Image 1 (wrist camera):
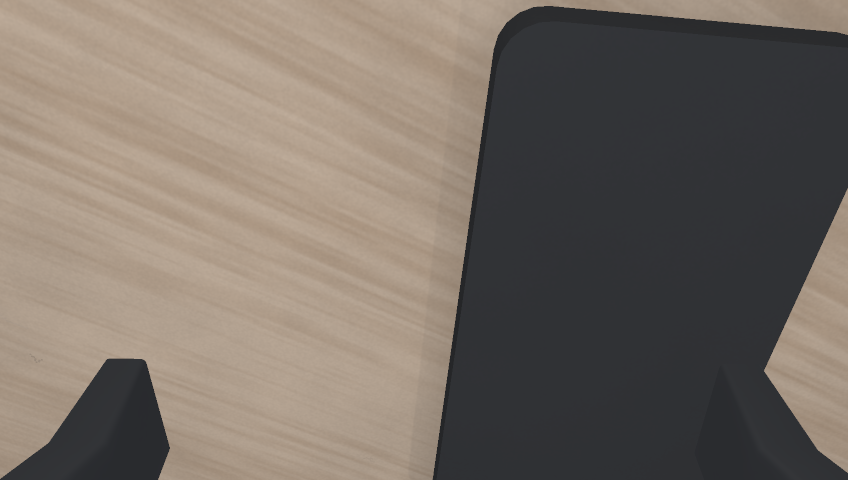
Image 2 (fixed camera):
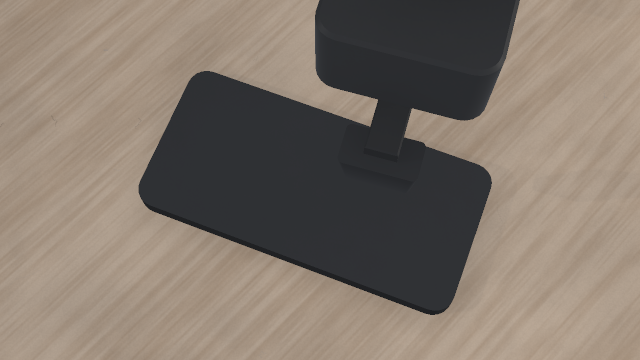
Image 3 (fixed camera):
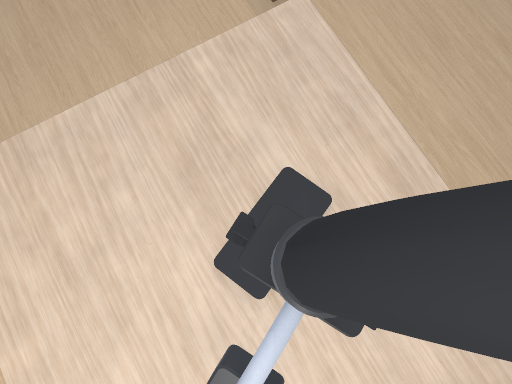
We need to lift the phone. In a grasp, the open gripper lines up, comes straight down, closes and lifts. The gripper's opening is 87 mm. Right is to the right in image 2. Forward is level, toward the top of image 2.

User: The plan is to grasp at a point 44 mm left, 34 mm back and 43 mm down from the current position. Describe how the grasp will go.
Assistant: The fingers miss it, and close on air.
